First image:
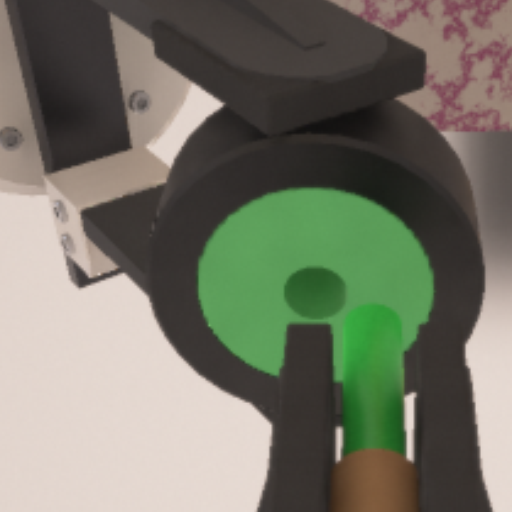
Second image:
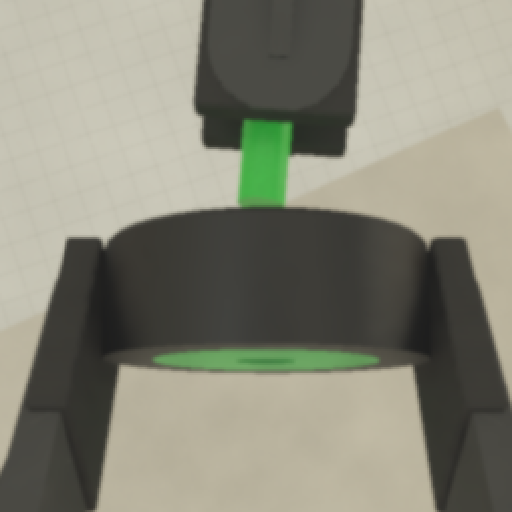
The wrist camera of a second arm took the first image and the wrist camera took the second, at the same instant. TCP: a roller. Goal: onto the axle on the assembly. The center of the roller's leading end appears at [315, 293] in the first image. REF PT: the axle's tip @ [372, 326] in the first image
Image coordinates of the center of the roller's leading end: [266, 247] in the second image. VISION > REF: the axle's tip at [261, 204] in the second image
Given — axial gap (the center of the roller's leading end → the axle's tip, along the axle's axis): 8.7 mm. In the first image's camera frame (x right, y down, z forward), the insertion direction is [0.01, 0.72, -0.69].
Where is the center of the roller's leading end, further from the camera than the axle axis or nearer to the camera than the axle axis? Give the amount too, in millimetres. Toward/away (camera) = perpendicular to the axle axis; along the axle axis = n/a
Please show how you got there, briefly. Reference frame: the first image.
The first image: leading end at [315, 293], axle at [372, 326]
The second image: leading end at [266, 247], axle at [261, 204]
Let g be the gap along the axis, d the offset away from the first image's camera, and s the offset to the right in the first image
s ≈ -7.8 mm
In the first image it looks 4.6 mm out along the axis: 0.65 g - 0.76 d - 0.03 s = 4.6
In the second image it looks 6.3 mm out along the axis: 0.96 g - 0.02 d + 0.27 s = 6.3
Solving: g = 8.8 mm, d = 1.8 mm
Final answer: Further, 1.8 mm
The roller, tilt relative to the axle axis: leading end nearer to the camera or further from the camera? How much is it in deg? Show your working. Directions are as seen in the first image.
Leading end at [315, 293]
10 mm back along its center line: [318, 254]
If it were straight, that would be at [317, 250]
The difference has a component of 4.2 px further from the camera
At about 5.54 px/mm, that's 4.2 / 5.54 = 0.8 mm
Its rear end leans asin(0.8 / 10) = 5° that way, so its leading end points nearer to the camera
Final answer: Nearer, 5 degrees
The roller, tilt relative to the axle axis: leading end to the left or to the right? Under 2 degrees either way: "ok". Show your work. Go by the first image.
Leading end at [315, 293]
10 mm back along its center line: [318, 254]
If it were straight, that would be at [317, 250]
The difference has a component of 0.4 px to the right
At about 6.87 px/mm, that's 0.4 / 6.87 = 0.1 mm
Its rear end leans asin(0.1 / 10) = 1° that way, so its leading end points to the left
Final answer: ok
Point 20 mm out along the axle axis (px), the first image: [371, 236]
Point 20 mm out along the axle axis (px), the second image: [250, 328]
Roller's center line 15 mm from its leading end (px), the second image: [266, 348]
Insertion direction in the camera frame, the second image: [0.08, -0.99, 0.14]
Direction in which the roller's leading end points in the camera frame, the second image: [0.00, -0.99, 0.14]
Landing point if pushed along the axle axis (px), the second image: [270, 190]
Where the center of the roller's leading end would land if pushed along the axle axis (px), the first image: [313, 335]
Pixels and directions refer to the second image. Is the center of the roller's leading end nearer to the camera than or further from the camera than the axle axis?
Nearer
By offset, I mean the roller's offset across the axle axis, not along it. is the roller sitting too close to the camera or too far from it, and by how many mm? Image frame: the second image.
too close to the camera, 7.9 mm
